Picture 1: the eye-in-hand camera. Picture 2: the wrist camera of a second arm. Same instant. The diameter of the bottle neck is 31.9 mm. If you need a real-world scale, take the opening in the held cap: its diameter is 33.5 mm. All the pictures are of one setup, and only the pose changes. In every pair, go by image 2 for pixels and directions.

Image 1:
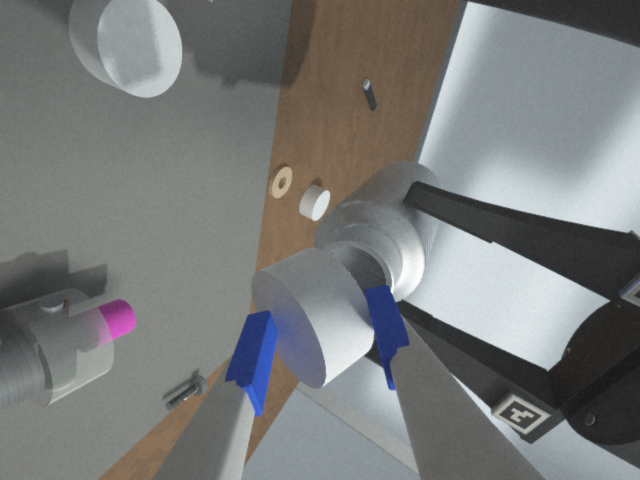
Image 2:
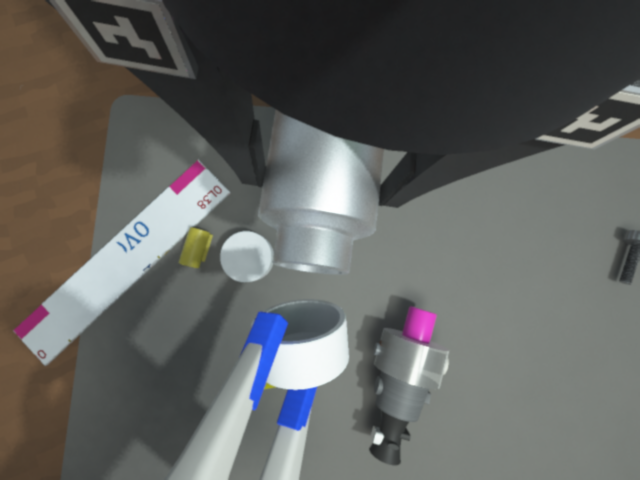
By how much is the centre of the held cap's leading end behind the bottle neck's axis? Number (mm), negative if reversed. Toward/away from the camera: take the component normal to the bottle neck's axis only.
1
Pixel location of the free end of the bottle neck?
(310, 269)
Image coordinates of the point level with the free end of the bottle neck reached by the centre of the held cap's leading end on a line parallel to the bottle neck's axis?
(305, 268)
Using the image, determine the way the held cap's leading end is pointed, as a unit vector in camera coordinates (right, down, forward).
[-0.09, -0.96, -0.25]

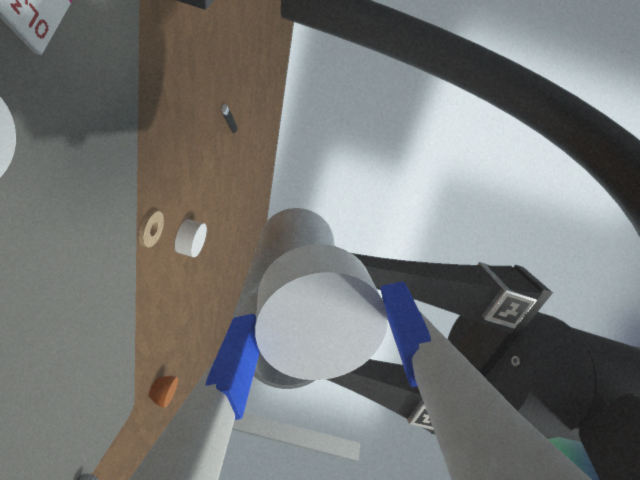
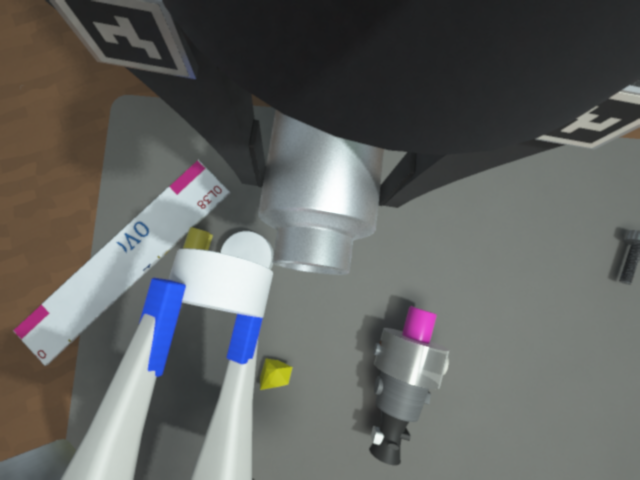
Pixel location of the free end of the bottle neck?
(310, 269)
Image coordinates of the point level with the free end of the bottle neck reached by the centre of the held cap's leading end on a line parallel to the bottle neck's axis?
(227, 257)
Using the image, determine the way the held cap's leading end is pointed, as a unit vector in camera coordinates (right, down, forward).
[0.18, -0.94, 0.27]

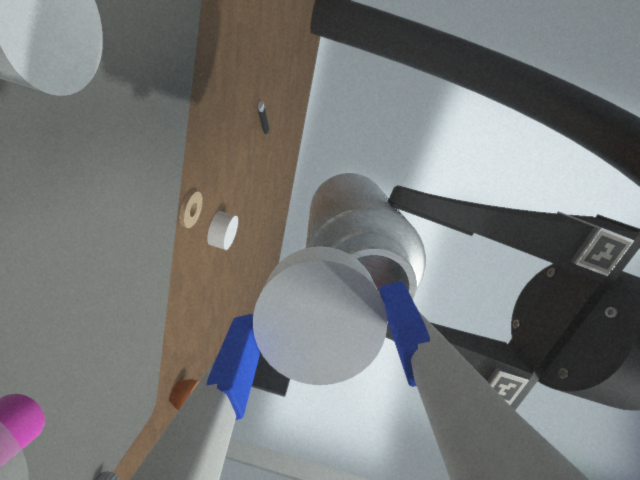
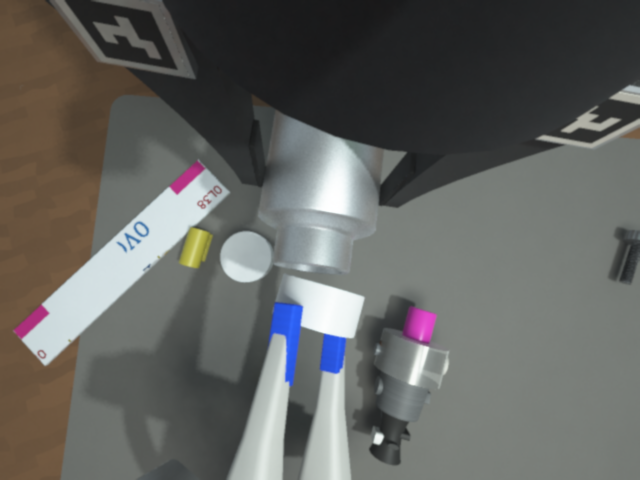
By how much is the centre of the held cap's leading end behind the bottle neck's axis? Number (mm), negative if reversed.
17
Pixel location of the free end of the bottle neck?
(310, 269)
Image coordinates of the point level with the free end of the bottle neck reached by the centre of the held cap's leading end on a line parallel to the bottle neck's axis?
(325, 274)
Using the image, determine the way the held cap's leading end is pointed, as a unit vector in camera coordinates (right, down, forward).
[0.28, -0.95, 0.13]

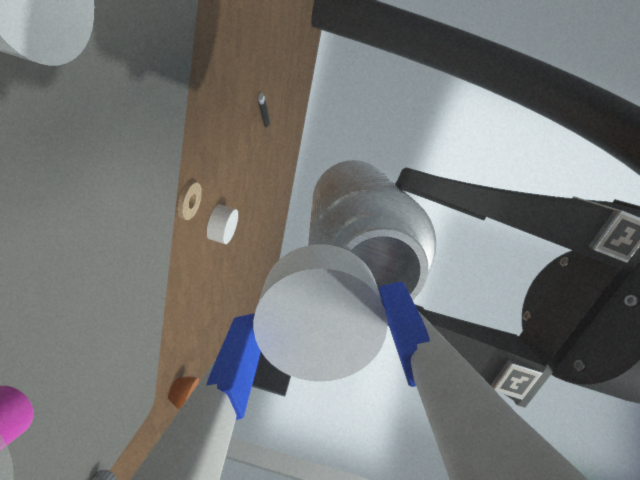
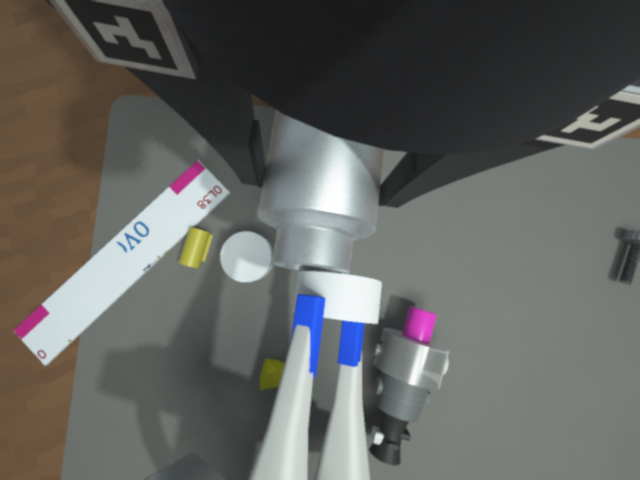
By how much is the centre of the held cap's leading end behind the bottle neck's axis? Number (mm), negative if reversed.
17
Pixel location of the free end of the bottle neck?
(310, 269)
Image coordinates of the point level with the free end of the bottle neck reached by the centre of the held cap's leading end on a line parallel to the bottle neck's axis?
(339, 276)
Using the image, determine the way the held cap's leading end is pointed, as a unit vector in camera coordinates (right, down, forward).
[0.13, -0.97, 0.18]

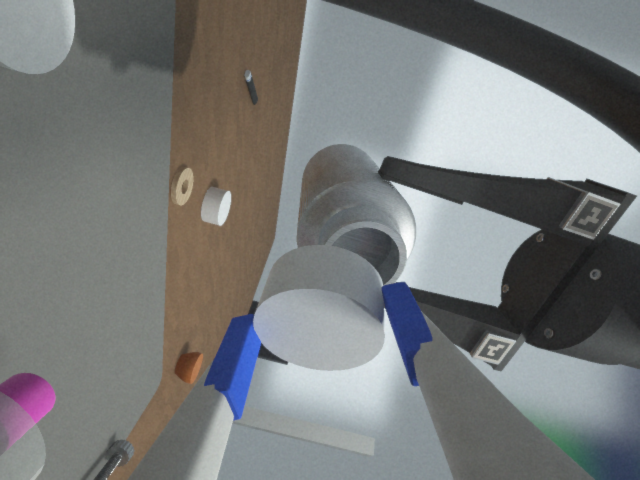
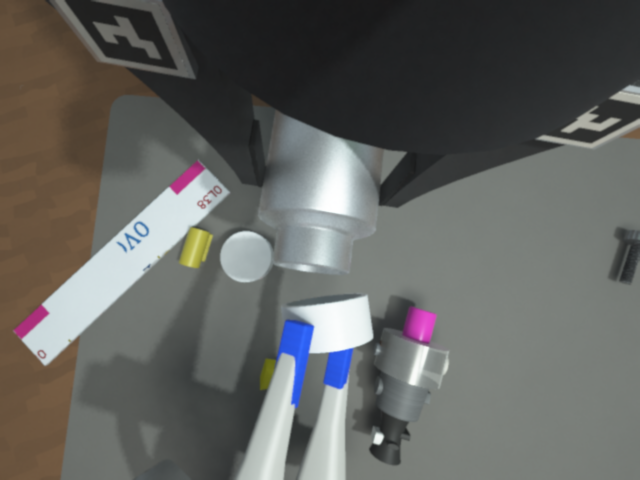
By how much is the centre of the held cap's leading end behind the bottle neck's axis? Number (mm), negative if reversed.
13
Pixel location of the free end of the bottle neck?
(310, 269)
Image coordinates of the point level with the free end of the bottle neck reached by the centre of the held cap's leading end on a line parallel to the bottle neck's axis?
(327, 273)
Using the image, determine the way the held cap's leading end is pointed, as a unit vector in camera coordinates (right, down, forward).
[-0.13, -0.99, 0.08]
